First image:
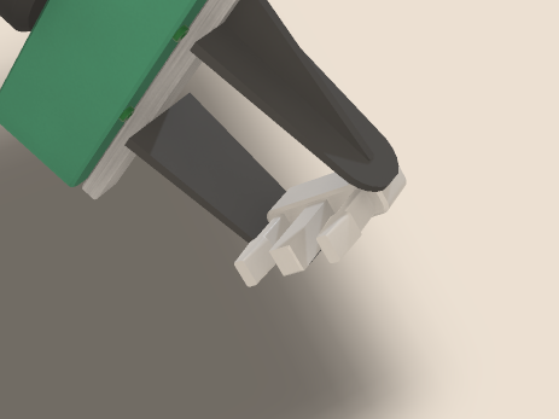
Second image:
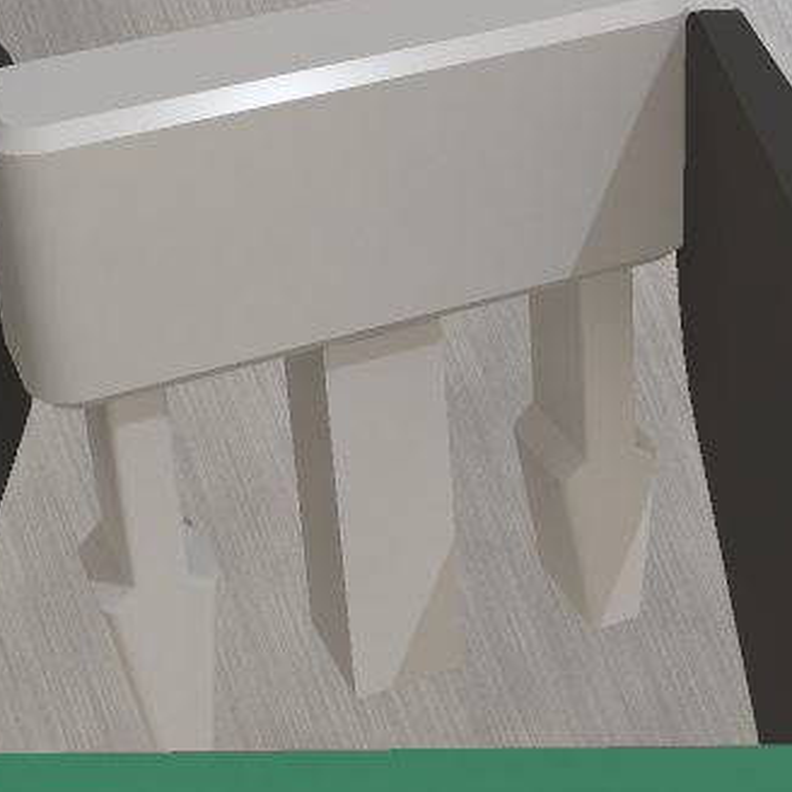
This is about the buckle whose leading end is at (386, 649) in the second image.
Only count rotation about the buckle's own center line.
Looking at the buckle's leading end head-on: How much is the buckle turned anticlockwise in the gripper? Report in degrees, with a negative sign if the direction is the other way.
-23
